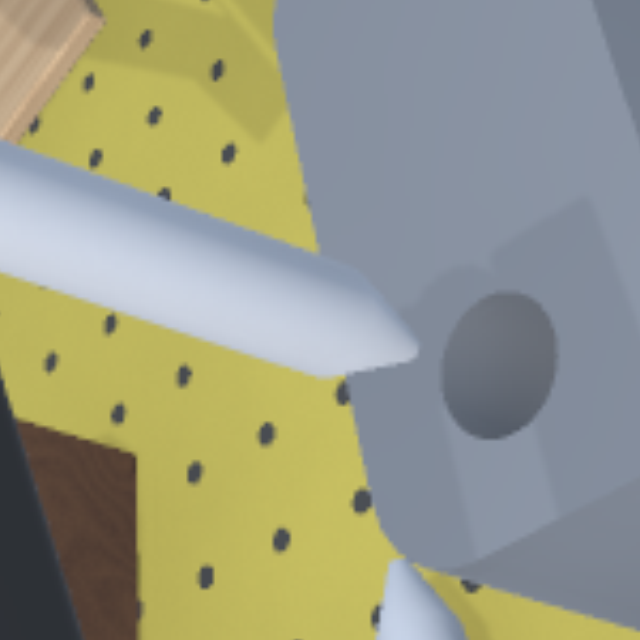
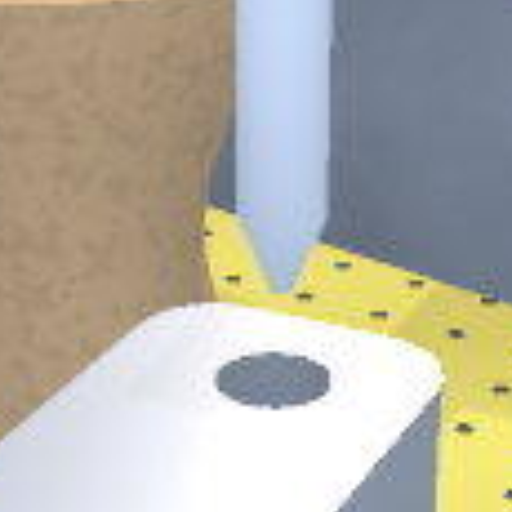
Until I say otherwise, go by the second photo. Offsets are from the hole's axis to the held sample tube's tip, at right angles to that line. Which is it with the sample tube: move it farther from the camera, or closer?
Move it closer to the camera, 1.0 mm.
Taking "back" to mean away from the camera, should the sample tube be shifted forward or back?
forward
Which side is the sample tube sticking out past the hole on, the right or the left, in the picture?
right
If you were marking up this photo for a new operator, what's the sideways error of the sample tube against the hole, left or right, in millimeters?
Right, 0.7 mm
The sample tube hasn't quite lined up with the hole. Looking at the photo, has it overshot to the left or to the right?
It has overshot to the right.
